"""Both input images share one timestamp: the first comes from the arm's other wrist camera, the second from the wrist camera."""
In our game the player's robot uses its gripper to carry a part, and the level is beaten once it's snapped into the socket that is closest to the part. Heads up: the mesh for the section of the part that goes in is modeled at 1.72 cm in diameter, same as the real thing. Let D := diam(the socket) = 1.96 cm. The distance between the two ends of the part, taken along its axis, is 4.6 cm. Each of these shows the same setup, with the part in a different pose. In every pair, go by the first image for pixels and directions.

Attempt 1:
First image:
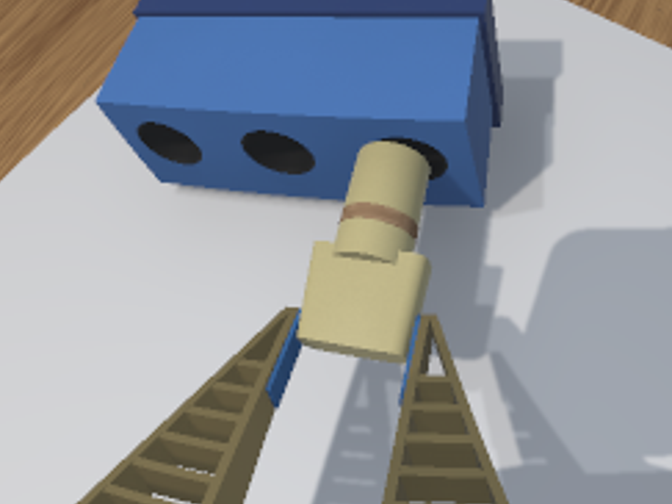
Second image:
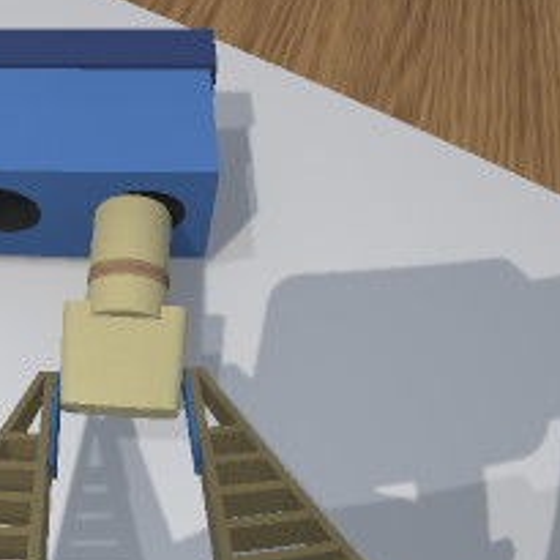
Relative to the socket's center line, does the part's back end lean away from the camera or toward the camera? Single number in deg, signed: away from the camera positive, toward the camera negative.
1.0
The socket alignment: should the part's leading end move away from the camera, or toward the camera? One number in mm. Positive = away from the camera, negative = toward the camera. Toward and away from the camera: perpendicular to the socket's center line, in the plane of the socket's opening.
1.0

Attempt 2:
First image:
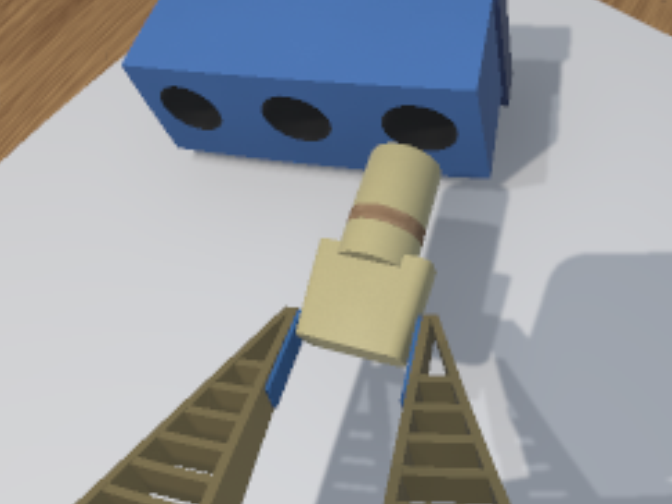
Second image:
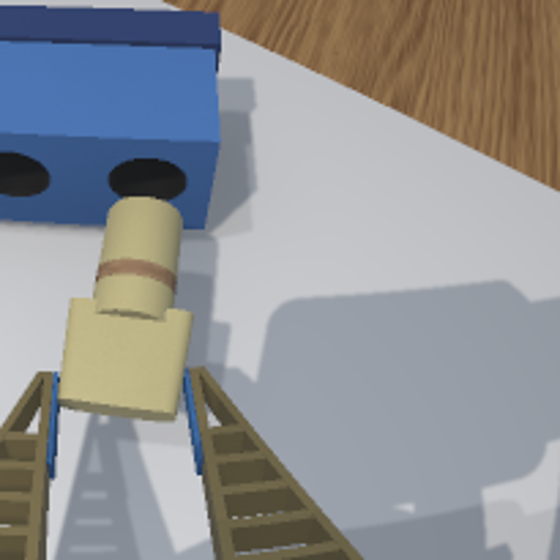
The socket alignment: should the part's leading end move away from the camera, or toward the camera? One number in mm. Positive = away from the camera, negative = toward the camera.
3.8

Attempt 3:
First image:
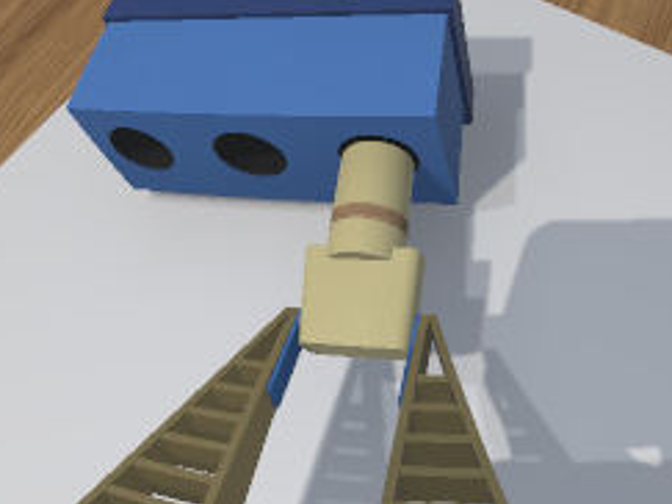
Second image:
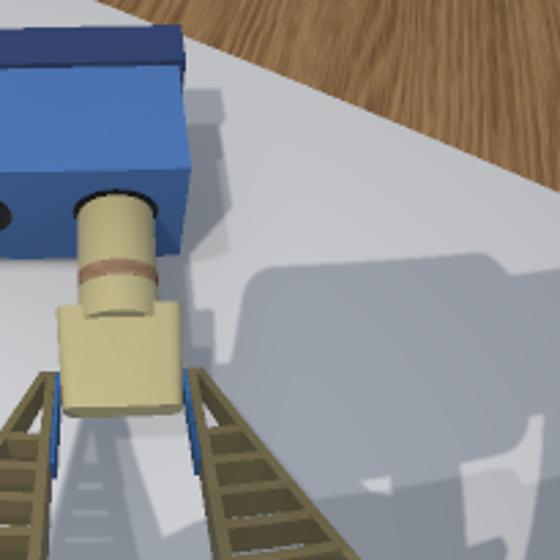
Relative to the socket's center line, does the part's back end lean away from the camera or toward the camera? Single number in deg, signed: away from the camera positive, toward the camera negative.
0.0
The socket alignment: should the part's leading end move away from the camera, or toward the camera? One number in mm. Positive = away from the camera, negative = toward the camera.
0.0

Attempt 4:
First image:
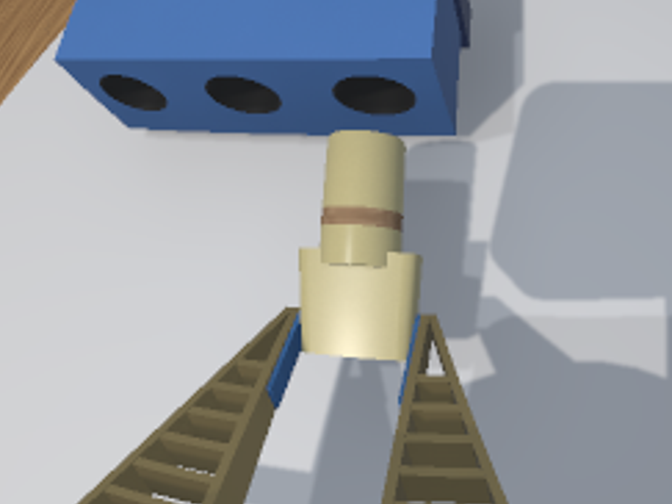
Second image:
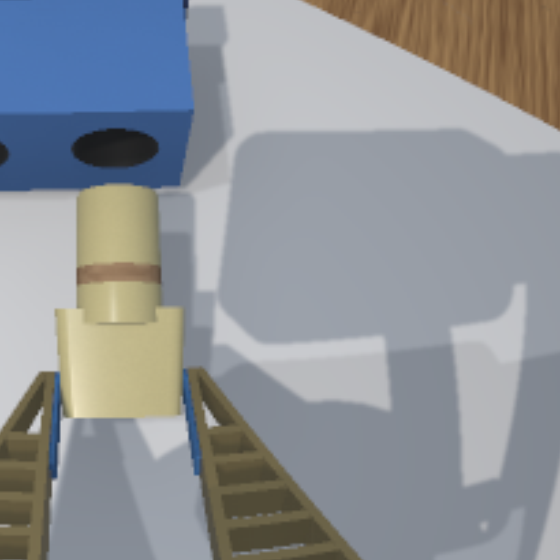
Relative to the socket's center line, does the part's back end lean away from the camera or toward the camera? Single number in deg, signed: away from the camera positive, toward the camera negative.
7.9
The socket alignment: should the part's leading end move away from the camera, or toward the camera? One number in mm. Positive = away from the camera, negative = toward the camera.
2.5

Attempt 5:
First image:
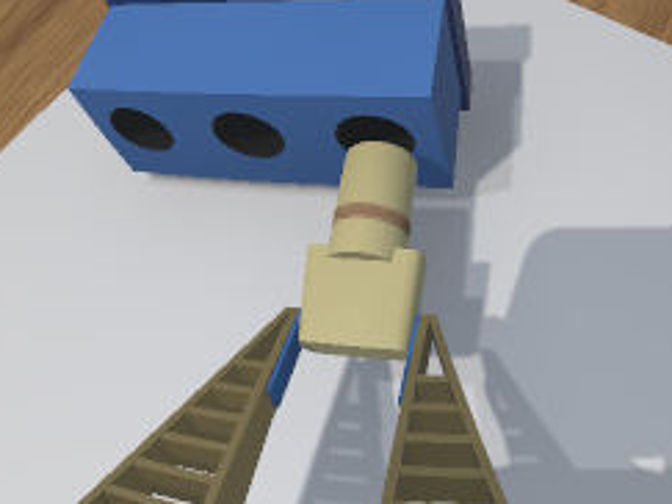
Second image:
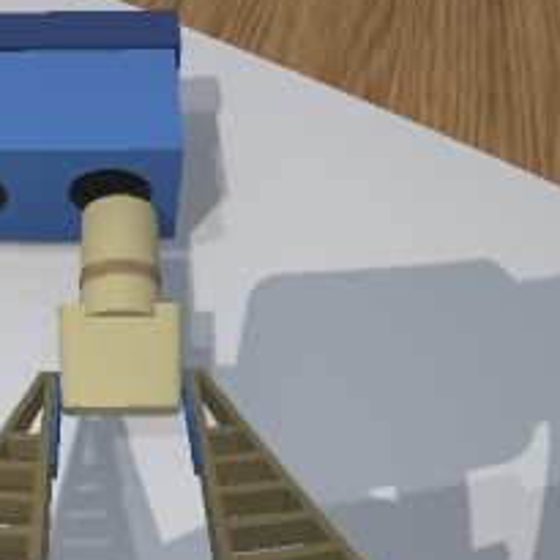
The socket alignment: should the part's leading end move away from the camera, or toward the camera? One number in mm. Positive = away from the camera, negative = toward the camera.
-0.9

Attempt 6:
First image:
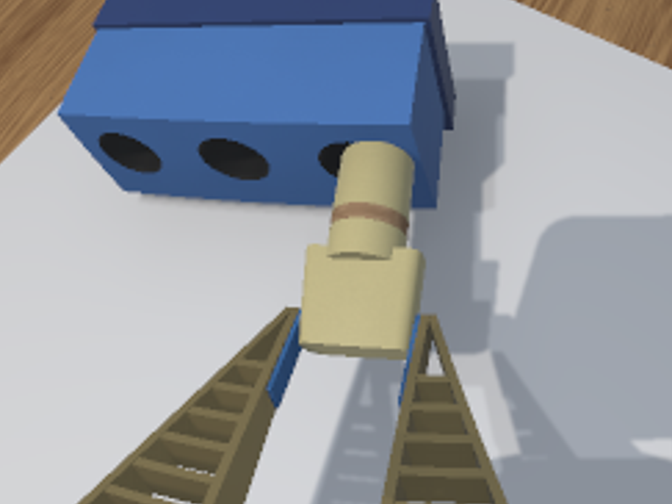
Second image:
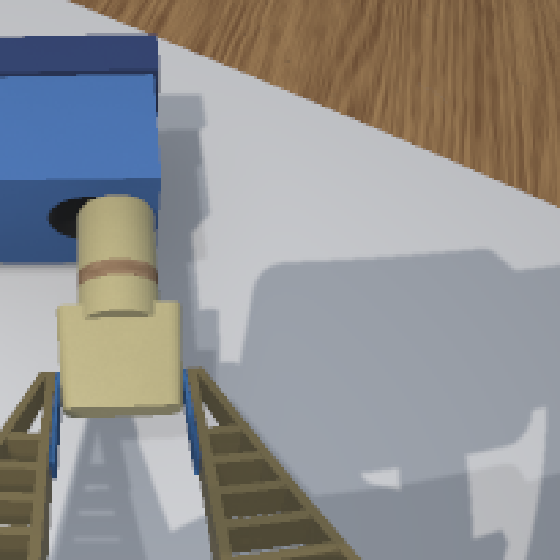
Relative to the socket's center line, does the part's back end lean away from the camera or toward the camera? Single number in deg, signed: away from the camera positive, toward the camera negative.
0.0
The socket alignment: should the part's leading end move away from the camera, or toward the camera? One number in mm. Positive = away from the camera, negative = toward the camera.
5.2
